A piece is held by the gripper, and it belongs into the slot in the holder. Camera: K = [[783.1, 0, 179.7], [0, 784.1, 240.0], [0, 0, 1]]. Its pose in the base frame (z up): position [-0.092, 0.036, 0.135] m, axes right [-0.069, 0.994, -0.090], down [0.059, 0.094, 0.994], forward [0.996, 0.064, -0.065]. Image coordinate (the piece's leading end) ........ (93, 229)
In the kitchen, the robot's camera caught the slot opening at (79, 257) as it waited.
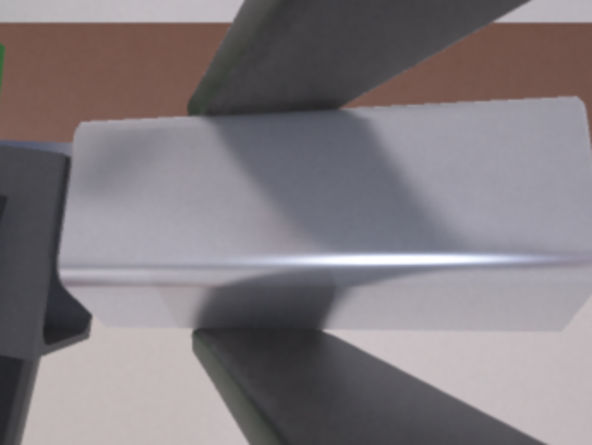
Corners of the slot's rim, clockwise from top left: (67, 165), (110, 183), (88, 331), (39, 348)
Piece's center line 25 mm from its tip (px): (245, 226)
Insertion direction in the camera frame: [-0.98, -0.15, 0.15]
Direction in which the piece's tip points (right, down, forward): [-0.97, 0.01, 0.22]
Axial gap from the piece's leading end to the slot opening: 3.1 mm
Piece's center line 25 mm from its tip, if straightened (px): (245, 251)
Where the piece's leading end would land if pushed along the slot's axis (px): (75, 226)
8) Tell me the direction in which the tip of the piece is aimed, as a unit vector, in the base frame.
[0.29, -0.95, 0.09]
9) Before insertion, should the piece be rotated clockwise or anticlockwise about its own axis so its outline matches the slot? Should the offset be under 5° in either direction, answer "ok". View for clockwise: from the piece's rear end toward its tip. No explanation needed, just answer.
Anticlockwise
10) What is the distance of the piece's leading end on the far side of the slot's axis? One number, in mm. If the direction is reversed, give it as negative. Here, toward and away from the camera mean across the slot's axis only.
-5.1
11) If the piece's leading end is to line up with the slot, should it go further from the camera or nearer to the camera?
Further
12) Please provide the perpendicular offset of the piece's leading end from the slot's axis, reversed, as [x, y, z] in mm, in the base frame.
[5.2, 0.8, 4.8]
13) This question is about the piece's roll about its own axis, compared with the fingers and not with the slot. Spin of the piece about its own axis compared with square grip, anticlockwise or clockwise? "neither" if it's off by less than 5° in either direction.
Clockwise
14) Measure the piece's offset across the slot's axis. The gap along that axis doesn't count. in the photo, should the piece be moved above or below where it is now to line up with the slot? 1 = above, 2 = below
2
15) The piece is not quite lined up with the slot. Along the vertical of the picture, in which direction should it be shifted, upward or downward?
Downward
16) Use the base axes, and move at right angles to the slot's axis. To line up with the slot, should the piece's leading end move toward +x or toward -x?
+x
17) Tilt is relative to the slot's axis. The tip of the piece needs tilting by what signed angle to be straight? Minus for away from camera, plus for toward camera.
+5°
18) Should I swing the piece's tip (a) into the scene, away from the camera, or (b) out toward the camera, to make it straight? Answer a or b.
b
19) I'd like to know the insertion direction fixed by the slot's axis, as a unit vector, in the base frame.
[0.21, -0.98, -0.07]
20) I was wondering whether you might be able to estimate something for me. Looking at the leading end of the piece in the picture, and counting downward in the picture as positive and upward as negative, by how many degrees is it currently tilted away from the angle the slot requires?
+9°
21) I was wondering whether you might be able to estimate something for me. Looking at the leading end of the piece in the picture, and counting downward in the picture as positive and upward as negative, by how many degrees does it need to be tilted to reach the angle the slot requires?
-9°
